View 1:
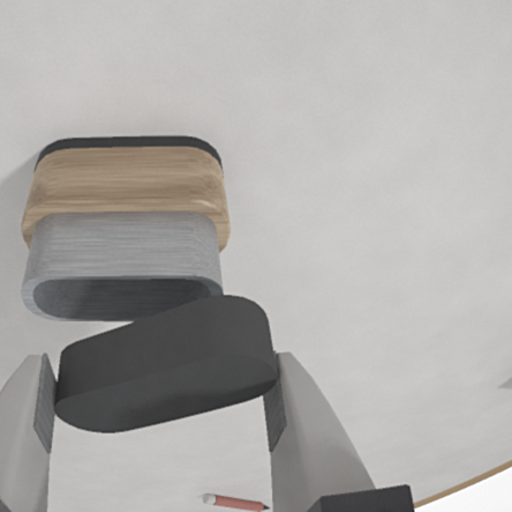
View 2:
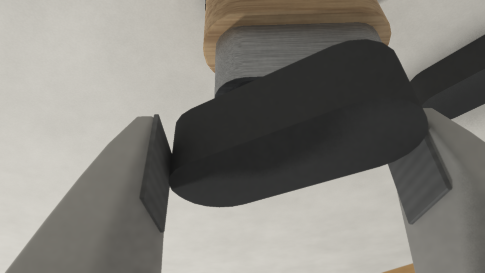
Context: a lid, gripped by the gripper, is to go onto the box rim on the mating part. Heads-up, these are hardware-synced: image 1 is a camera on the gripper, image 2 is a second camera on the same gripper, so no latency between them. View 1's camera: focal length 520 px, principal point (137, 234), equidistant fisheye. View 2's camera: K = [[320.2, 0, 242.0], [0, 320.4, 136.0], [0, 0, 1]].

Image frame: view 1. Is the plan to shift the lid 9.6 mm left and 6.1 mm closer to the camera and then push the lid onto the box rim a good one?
No. Turn the lid 30° clockwise, as seen from its tail end. Then make that move, and push it straight on.
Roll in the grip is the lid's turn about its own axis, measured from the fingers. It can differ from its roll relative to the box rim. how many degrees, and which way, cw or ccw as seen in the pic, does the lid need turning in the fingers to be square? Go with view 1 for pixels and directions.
30° cw
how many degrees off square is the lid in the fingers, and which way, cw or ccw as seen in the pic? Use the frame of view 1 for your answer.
30° ccw
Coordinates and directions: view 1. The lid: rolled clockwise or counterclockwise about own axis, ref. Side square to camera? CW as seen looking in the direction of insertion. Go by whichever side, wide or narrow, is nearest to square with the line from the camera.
counterclockwise
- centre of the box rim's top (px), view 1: (121, 300)
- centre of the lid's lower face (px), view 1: (159, 344)
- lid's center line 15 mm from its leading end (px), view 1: (159, 399)
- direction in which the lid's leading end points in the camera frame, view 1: [0.02, -0.72, 0.70]
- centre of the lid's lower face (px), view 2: (278, 110)
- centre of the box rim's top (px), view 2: (307, 101)
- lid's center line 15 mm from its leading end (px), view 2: (284, 163)
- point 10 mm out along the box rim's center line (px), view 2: (313, 129)
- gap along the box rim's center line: 8.8 mm
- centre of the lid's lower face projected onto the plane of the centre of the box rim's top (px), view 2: (274, 84)
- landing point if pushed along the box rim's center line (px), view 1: (159, 315)
